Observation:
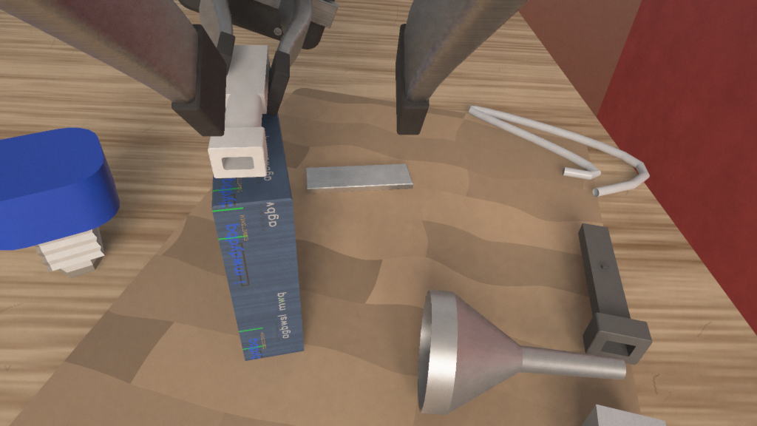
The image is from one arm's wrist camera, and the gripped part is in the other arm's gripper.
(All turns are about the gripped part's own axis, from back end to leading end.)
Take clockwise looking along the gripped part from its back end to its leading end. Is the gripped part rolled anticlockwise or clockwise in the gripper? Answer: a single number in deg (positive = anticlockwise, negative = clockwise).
-20
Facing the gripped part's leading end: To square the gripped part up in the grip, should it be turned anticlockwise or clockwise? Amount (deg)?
20° clockwise
